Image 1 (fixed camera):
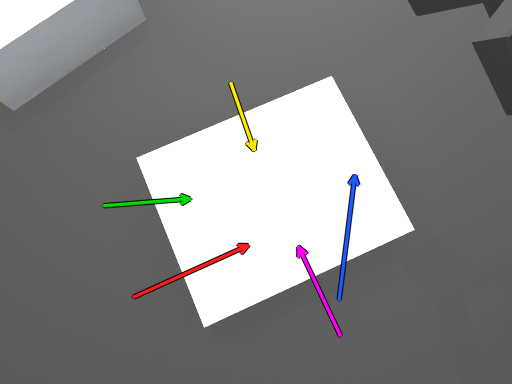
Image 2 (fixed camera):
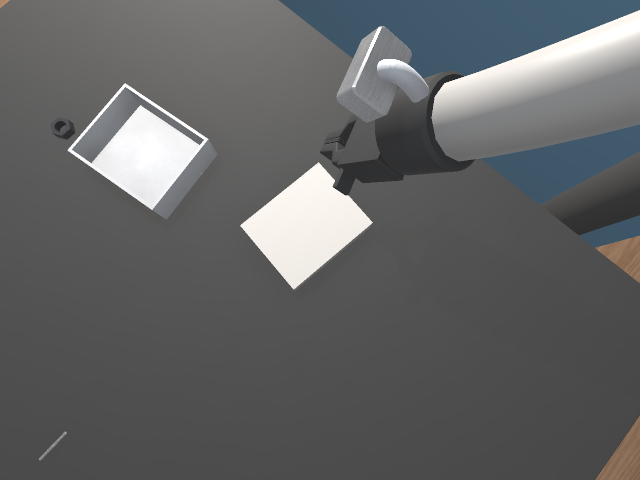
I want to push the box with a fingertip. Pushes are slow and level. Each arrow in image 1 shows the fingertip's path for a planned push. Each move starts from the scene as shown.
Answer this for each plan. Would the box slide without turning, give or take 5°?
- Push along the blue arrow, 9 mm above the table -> No
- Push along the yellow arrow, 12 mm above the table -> Yes
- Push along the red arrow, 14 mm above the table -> No
